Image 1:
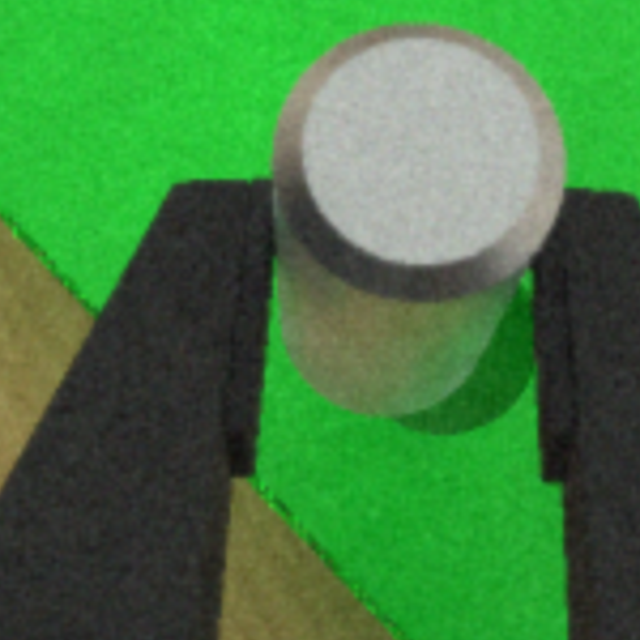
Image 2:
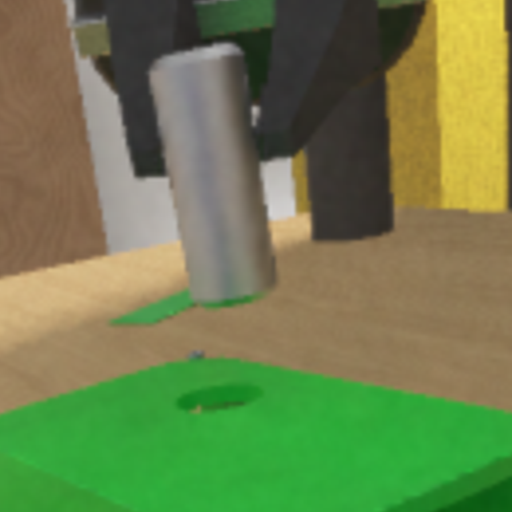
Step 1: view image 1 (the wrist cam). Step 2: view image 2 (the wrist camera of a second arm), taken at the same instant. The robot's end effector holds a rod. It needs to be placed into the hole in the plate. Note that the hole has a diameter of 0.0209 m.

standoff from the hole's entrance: 21 mm
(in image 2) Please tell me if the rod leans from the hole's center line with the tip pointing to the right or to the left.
right
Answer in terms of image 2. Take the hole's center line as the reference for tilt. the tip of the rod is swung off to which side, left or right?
right
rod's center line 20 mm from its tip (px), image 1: [396, 262]
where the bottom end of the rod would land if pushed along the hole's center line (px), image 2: [247, 391]
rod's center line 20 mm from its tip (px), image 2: [220, 204]
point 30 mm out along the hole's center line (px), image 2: [201, 263]
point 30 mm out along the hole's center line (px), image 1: [454, 267]
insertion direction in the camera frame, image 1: [-0.04, 0.37, 0.93]
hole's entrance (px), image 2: [219, 397]
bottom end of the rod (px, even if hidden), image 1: [383, 315]
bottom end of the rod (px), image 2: [236, 299]
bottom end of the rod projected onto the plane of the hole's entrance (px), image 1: [383, 358]
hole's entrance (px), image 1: [442, 336]
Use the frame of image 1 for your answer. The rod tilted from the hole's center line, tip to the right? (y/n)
no
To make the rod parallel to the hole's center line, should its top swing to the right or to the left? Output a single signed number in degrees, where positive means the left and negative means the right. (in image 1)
3
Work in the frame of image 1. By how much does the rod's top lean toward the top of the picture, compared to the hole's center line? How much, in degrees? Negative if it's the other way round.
0
